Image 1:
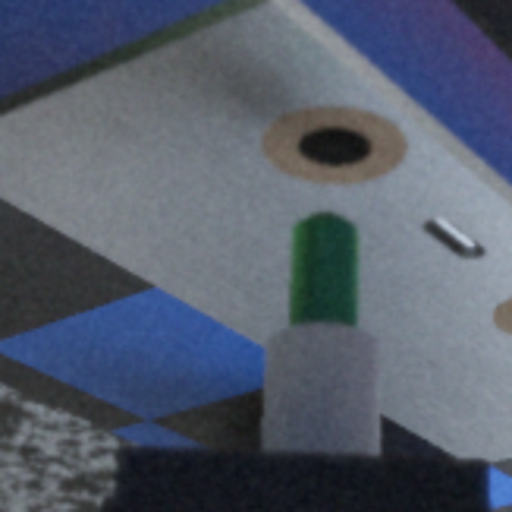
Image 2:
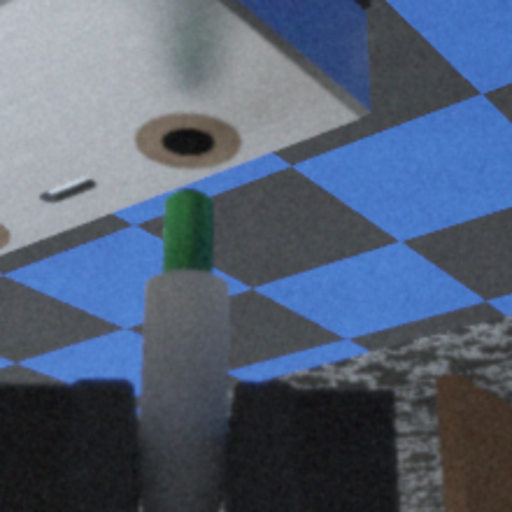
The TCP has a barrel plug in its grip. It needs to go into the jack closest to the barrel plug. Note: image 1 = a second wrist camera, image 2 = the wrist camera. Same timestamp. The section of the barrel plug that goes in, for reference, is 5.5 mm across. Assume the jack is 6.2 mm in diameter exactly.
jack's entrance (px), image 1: (334, 146)
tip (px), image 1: (325, 223)
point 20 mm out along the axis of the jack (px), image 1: (331, 367)
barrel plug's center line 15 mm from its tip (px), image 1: (322, 395)
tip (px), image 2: (189, 197)
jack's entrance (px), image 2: (188, 142)
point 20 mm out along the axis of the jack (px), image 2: (183, 302)
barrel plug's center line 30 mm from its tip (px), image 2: (182, 461)
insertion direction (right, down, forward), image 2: [-0.01, -0.90, 0.43]
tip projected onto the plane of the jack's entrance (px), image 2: (191, 139)
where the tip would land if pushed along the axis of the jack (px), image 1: (327, 144)
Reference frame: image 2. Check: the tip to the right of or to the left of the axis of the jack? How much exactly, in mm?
right, 0.3 mm
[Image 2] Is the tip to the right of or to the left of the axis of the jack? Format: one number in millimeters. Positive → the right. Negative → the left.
0.3
